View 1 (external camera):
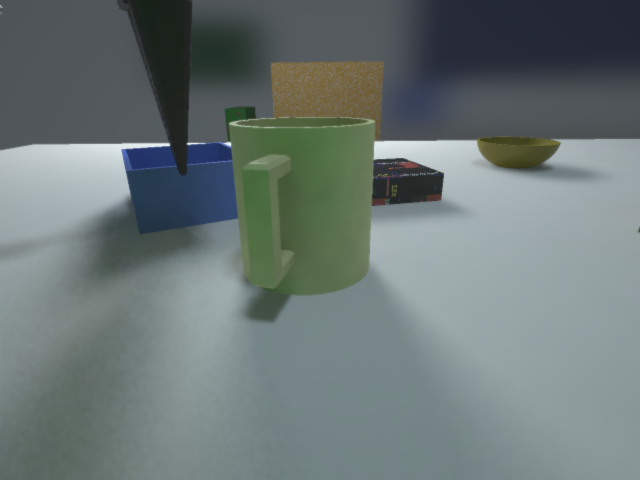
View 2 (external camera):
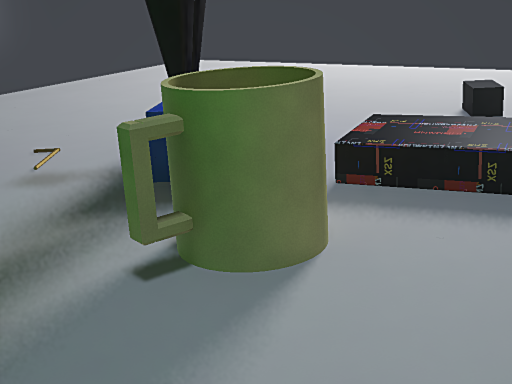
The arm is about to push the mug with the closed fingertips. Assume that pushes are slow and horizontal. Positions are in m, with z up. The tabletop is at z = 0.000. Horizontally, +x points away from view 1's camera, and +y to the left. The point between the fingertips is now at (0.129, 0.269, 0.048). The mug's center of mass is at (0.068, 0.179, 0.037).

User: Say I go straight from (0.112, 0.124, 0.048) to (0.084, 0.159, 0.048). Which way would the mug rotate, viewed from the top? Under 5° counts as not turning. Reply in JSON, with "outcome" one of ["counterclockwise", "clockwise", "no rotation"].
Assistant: {"outcome": "no rotation"}
